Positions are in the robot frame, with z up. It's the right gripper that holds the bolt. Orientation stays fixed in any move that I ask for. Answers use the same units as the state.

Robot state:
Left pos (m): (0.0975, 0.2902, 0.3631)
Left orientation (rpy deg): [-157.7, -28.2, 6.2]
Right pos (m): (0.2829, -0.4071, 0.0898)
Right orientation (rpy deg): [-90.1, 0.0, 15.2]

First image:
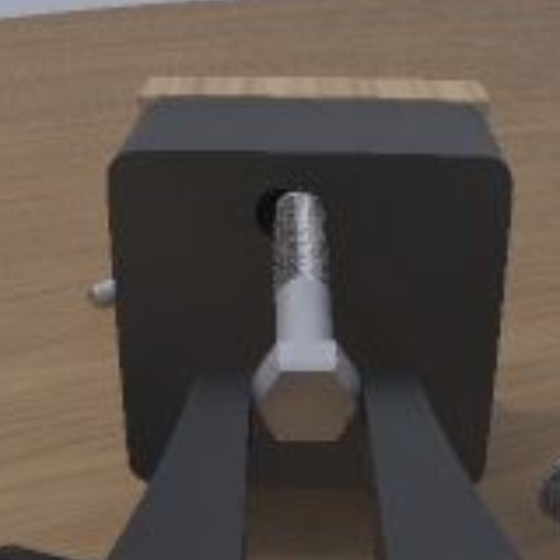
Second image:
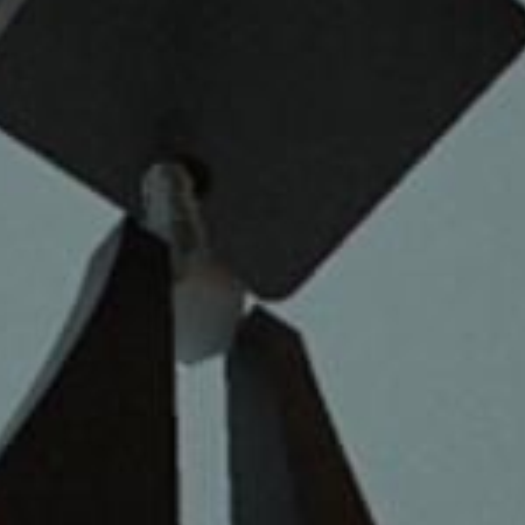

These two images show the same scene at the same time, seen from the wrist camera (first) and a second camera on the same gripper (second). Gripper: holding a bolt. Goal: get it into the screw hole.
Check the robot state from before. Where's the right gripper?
(0.2829, -0.4071, 0.0898)
